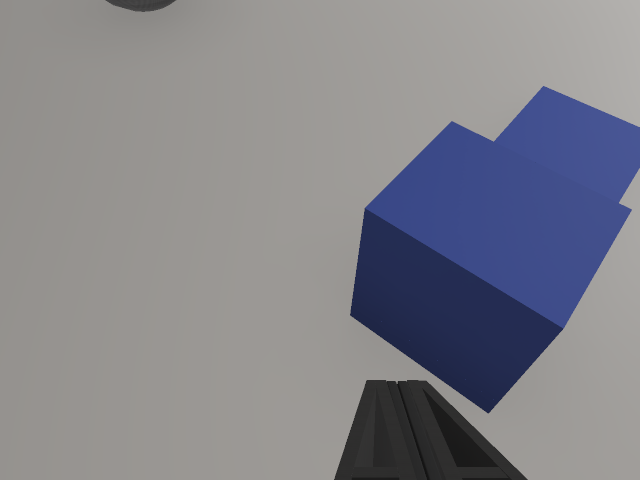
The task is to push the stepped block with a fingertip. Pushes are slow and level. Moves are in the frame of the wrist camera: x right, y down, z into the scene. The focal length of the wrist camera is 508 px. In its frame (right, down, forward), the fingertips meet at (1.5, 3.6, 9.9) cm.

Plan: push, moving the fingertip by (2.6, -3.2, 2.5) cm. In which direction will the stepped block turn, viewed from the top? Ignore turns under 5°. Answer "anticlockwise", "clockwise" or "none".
none

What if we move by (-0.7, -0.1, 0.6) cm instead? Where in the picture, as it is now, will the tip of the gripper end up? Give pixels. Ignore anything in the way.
(358, 407)

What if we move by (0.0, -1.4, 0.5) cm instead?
(391, 344)
